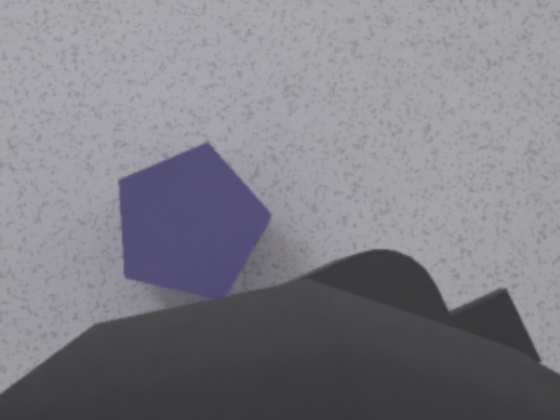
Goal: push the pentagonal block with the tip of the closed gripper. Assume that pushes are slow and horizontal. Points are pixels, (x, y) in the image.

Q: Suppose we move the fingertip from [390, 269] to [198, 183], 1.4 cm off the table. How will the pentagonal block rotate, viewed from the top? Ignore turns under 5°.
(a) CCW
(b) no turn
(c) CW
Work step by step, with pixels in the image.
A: In the image, it goes mostly left.
The center of mass is at [192, 226].
The push's line passes above the center of mass.
Pushing left, above the center of mass, turns it counterclockwise.
Answer: a
